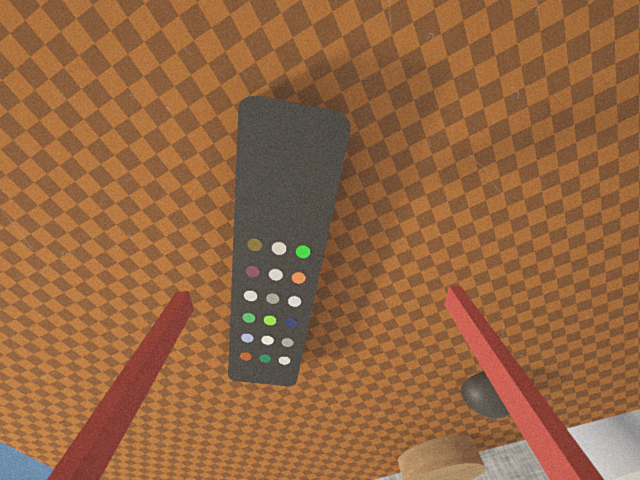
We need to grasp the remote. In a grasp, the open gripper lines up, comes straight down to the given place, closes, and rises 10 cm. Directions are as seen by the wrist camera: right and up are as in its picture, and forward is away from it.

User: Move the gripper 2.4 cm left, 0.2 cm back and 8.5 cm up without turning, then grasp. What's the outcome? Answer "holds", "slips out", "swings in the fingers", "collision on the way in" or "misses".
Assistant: slips out

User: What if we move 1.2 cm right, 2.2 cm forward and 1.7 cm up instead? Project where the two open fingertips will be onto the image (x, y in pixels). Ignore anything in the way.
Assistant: (236, 254) and (450, 250)

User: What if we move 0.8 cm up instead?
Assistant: (192, 280) and (445, 275)

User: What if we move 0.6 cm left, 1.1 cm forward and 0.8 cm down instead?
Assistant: (191, 310) and (422, 305)
